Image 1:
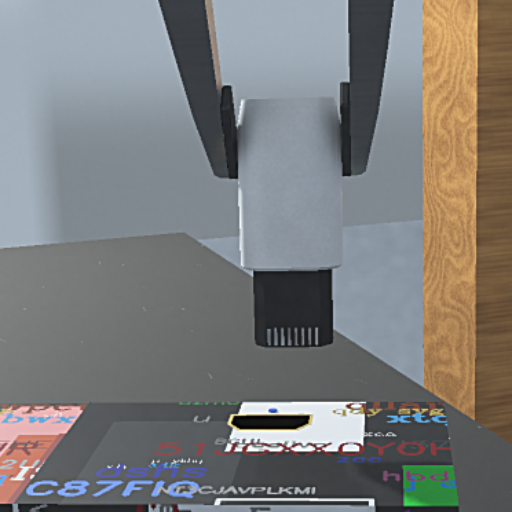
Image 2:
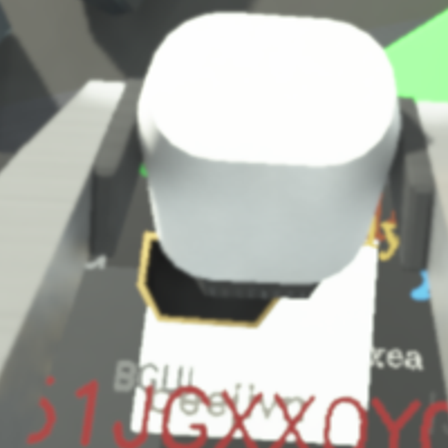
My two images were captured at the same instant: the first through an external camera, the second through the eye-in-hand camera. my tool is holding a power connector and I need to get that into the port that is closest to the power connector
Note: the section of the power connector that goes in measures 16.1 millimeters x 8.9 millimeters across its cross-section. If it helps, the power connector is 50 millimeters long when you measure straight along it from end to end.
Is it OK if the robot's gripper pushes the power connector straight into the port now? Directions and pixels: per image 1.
Not yet. Swing the power connector's upper end 5 deg to the near side, pivoting on its bottom. Shift the power connector 5.6 mm left. Then push it straight in.
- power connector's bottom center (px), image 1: (294, 343)
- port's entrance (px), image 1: (269, 422)
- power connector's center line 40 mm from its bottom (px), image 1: (289, 148)
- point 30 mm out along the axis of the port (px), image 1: (264, 283)
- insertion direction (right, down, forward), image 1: [0.03, 0.97, 0.24]
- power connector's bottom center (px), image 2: (260, 258)
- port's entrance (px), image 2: (212, 281)
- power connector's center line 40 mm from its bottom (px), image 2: (269, 132)
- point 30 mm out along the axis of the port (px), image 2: (206, 233)
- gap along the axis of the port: 17.1 mm
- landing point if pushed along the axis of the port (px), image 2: (258, 282)
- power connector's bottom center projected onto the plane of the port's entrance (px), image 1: (296, 422)
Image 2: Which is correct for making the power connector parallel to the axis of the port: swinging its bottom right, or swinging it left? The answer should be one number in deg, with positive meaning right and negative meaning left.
0
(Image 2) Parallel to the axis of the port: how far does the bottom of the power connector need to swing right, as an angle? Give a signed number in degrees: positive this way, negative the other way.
0
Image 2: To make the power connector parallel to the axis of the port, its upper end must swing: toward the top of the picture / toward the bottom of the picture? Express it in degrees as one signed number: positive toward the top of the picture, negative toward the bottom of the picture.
-5
